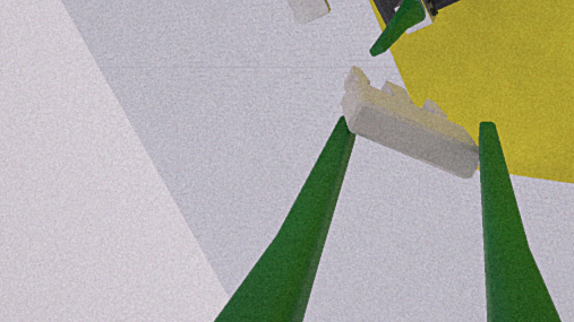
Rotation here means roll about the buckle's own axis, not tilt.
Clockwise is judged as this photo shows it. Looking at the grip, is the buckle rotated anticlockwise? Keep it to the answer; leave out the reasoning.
No
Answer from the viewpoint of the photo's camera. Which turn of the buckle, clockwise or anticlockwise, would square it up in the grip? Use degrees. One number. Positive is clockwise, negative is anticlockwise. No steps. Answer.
-26
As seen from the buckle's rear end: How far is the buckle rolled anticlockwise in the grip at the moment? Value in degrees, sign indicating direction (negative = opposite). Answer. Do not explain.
-26
